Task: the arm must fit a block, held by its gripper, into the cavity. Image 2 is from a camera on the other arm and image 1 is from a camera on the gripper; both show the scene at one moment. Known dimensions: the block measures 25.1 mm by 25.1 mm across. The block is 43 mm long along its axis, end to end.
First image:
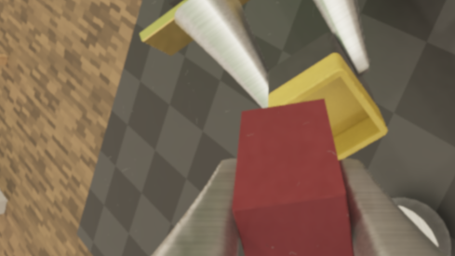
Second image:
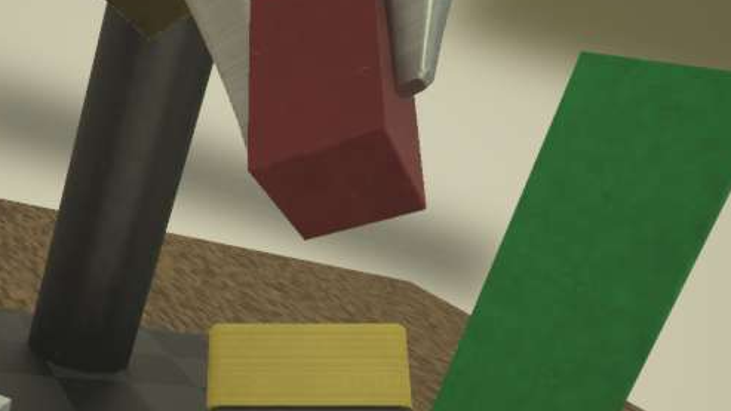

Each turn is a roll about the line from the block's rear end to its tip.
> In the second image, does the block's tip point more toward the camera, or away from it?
Toward

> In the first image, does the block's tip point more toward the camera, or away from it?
Away

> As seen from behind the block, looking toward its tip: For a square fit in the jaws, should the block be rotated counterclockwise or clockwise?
Clockwise

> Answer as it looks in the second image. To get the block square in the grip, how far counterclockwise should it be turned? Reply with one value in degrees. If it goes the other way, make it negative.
+10.3

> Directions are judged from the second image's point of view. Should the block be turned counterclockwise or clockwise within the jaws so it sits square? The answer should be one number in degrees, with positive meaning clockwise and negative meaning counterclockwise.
-10.3

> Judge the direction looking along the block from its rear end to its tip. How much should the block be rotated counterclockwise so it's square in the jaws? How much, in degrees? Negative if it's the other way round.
-10.3
